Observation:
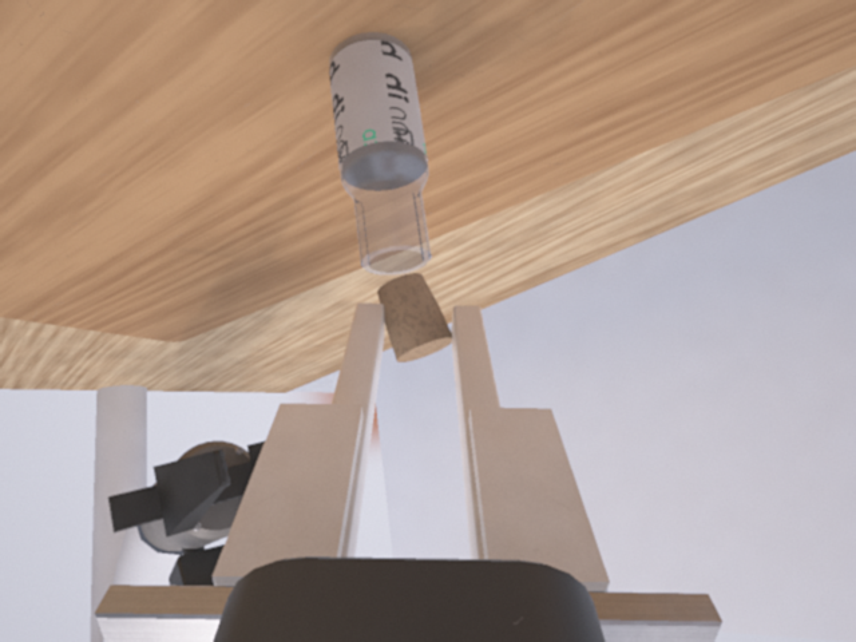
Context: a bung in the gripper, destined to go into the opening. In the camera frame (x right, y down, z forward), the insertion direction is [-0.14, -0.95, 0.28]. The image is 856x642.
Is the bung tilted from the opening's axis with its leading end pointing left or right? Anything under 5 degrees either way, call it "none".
Left

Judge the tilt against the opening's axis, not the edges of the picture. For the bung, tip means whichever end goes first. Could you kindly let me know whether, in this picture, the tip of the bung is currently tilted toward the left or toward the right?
The tip is tilted toward the left.

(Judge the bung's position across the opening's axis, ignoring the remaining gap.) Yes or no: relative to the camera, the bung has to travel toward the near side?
No

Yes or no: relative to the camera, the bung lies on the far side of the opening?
No
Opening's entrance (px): (396, 261)
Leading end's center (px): (400, 284)
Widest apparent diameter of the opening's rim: 55 px
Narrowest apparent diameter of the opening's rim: 22 px
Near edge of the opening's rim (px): (394, 250)
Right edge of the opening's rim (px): (423, 258)
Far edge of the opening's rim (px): (397, 272)
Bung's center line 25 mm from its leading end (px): (424, 346)
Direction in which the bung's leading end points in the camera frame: [-0.36, -0.90, 0.24]
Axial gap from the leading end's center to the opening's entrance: 11.5 mm
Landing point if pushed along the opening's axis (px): (396, 256)
